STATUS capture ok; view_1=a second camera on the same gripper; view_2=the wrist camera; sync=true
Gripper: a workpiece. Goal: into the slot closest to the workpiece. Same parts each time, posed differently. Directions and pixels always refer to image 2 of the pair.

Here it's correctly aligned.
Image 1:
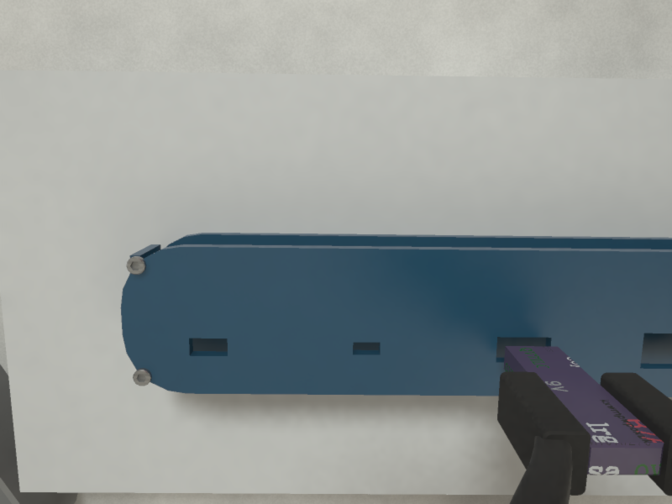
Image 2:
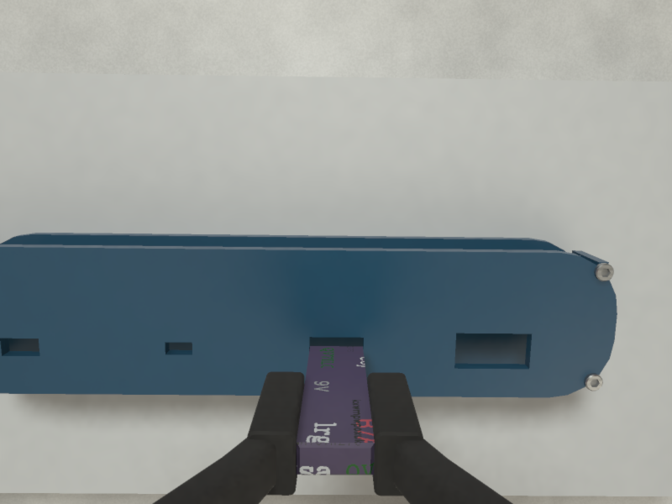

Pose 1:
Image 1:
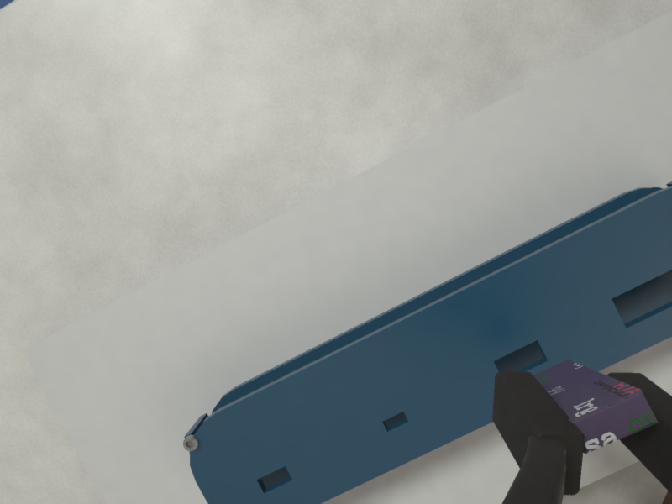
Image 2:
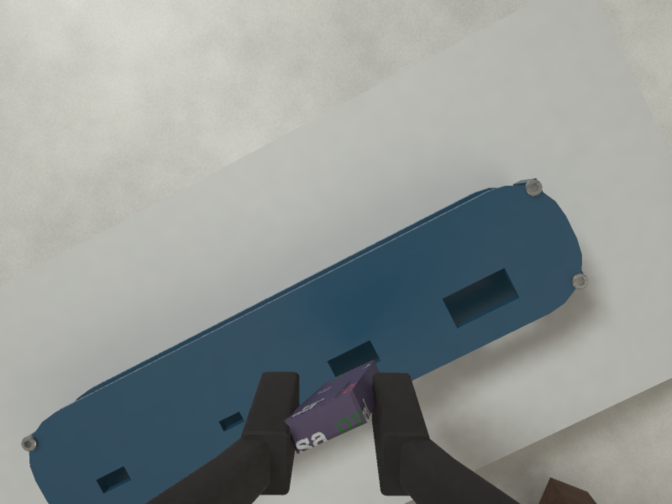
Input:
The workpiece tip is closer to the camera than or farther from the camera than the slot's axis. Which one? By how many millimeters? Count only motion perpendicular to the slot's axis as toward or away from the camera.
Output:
closer, 2 mm

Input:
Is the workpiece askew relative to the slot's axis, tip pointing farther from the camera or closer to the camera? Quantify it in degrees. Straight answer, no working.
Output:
farther, 9.2°

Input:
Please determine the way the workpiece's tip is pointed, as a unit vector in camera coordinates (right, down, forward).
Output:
[0.13, 0.09, 0.99]
